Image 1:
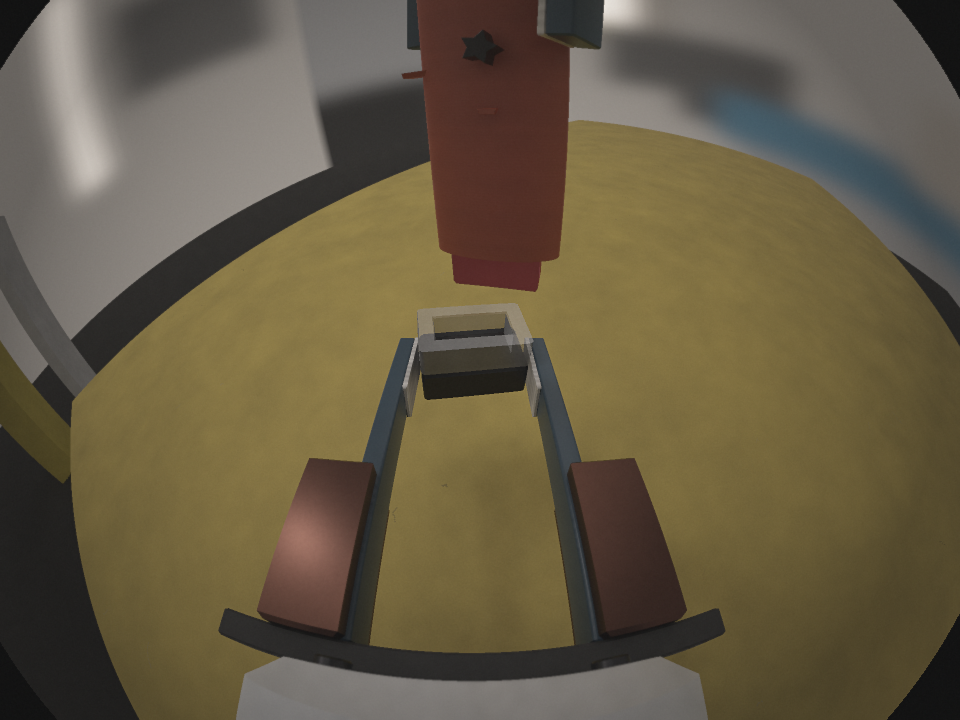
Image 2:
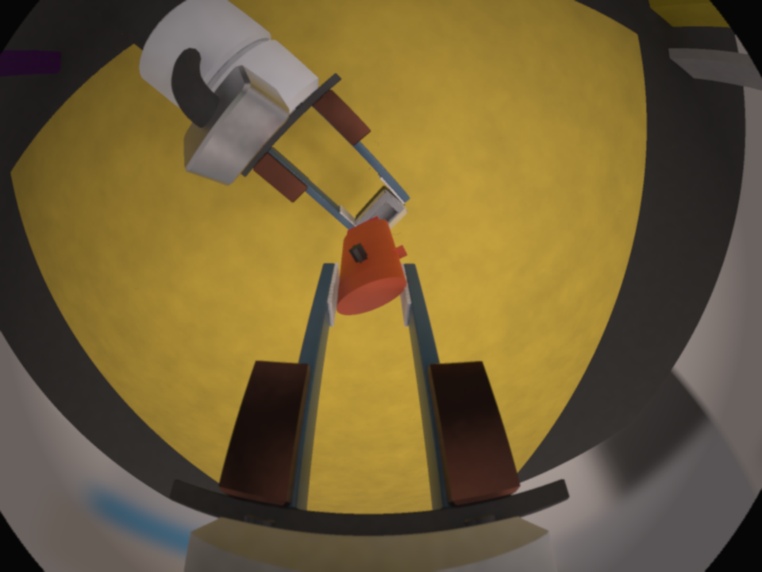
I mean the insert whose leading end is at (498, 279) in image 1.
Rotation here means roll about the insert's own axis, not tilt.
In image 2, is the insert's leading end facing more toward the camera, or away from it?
Away
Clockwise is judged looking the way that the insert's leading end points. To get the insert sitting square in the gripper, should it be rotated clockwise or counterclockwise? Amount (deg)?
Clockwise, 27.0 deg
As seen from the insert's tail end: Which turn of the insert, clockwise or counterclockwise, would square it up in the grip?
Clockwise
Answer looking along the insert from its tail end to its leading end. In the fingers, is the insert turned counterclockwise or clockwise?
Counterclockwise
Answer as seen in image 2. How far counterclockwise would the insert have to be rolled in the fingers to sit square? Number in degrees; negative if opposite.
-27.0
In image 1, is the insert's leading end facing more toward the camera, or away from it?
Away
